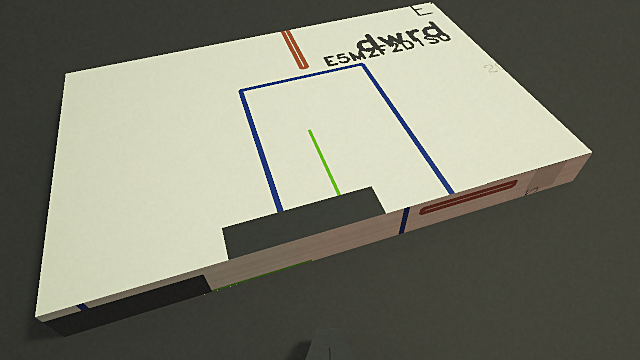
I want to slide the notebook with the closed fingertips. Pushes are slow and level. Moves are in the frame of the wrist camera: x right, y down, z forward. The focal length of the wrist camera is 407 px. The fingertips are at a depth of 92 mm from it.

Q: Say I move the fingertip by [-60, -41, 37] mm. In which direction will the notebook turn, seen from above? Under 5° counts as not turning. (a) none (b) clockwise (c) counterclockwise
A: b

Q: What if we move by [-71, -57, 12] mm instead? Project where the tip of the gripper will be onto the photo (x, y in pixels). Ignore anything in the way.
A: [50, 97]
